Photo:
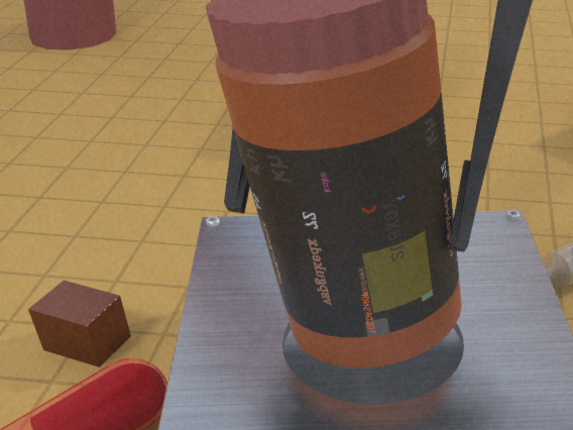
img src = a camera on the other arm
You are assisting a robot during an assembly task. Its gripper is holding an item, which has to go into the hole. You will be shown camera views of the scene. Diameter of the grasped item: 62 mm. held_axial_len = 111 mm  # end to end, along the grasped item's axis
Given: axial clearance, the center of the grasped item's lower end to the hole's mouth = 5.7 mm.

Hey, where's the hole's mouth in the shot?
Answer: [373, 340]
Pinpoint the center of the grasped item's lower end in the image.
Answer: [376, 314]
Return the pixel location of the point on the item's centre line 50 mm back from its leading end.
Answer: [353, 190]
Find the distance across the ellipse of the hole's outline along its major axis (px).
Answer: 181 px
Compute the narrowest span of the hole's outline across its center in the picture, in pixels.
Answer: 117 px
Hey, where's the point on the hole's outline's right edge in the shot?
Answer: [463, 341]
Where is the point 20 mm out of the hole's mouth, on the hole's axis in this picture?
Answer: [373, 295]
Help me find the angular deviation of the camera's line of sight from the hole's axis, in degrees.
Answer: 50.0°
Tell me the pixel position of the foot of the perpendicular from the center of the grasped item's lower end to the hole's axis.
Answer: [373, 327]
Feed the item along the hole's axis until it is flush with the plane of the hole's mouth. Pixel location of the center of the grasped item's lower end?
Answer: [376, 326]
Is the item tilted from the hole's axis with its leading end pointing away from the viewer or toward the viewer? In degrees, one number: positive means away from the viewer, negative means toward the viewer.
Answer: -0.9
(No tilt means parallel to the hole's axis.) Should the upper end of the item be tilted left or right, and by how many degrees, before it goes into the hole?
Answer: Right, 9.3 degrees
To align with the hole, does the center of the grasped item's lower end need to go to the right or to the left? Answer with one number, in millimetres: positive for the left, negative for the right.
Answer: +1.0
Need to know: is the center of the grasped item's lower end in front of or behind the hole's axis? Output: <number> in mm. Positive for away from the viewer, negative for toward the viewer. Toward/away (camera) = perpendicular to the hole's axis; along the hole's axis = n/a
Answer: +7.7
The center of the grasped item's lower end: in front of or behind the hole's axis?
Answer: Behind
